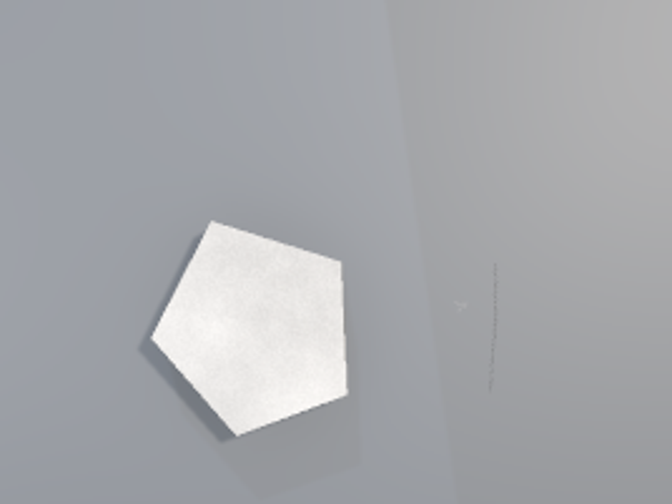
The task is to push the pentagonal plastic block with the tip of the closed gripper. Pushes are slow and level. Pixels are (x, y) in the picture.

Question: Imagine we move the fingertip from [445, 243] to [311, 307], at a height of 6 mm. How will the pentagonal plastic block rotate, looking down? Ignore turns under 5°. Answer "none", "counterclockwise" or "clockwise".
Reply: none
